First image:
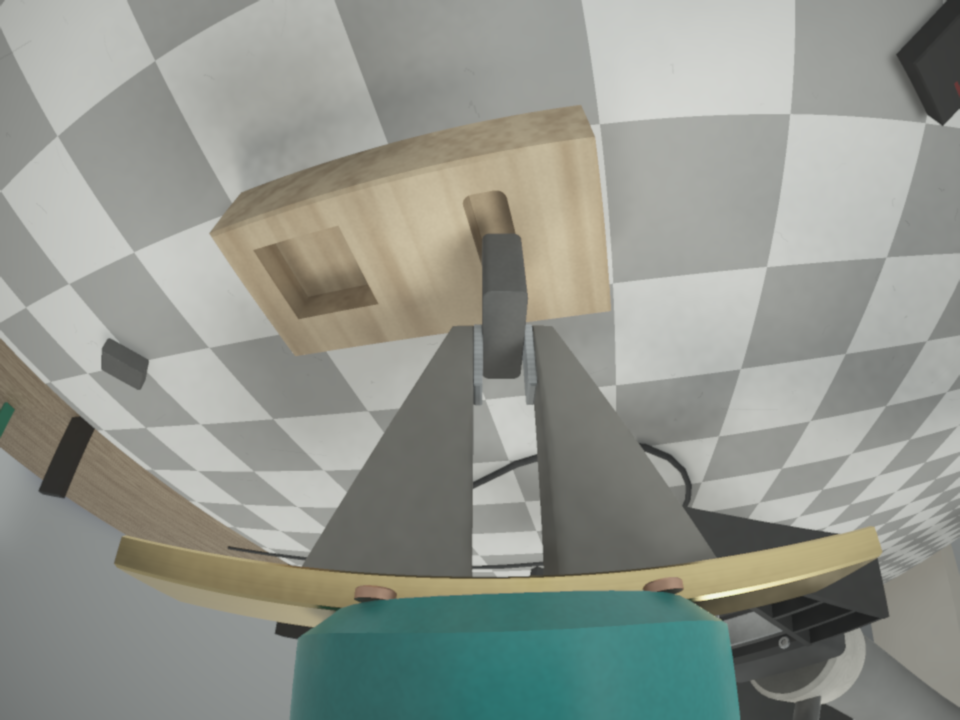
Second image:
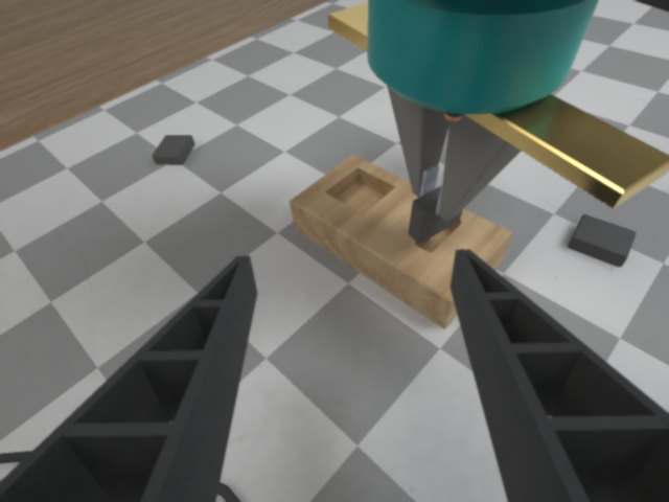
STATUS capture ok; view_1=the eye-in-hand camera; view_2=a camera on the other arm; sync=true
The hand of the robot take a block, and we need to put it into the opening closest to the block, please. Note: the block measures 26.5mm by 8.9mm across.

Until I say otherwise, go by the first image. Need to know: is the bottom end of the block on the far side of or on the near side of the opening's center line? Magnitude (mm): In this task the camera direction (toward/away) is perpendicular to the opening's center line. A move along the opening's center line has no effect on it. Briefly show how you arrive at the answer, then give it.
The first image: leading end at [500, 278], opening at [495, 240]
The second image: leading end at [434, 226], opening at [438, 232]
Let g be the gap along the axis, d the offset away from the first image's camera, and s the offset to the right in the first image
s ≈ 1.4 mm
In the first image it looks 9.1 mm out along the axis: 0.57 g + 0.82 d - 0.01 s = 9.1
In the second image it looks 2.3 mm out along the axis: 0.7 g - 0.54 d - 0.47 s = 2.3
Solving: g = 8.3 mm, d = 5.3 mm
Answer: Far side, 5.3 mm
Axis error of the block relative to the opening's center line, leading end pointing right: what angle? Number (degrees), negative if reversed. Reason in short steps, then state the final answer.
Leading end at [500, 278]
20 mm back along its center line: [503, 338]
If it were straight, that would be at [499, 339]
The difference has a component of 4.0 px right
At about 4.73 px/mm, that's 4.0 / 4.73 = 0.8 mm
Its back end leans asin(0.8 / 20) = 2° that way, so its leading end points left
Answer: -2
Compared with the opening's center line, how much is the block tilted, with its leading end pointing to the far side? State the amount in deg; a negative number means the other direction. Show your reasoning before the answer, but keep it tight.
Leading end at [500, 278]
20 mm back along its center line: [503, 338]
If it were straight, that would be at [499, 339]
The difference has a component of 0.9 px to the near side
At about 3.24 px/mm, that's 0.9 / 3.24 = 0.3 mm
Its back end leans asin(0.3 / 20) = 1° that way, so its leading end points to the far side
Answer: 1
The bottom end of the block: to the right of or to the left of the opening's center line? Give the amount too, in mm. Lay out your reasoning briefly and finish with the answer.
Leading end at [500, 278], opening at [495, 240]
Gap along the axis ≈ 8.4 mm
Pushed straight in, it lands at [500, 257]
Its miss has a component of 5.4 px right
Scale that way ≈ 3.99 px/mm
Offset = 5.4 / 3.99 = 1.4 mm
Answer: Right, 1.4 mm
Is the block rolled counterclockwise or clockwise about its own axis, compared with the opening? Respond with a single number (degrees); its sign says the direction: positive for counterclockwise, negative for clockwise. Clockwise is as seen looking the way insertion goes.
-14
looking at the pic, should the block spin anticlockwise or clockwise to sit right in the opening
anticlockwise
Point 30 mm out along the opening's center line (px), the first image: [492, 326]
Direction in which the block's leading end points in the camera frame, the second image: [0.04, 0.63, 0.77]
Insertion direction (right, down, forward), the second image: [0.07, 0.65, 0.75]
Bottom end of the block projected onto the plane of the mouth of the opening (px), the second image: [432, 238]
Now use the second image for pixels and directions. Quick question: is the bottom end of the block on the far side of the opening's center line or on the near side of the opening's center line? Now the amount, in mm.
Near side, 4.9 mm
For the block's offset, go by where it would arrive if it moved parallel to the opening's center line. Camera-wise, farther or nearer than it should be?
Nearer
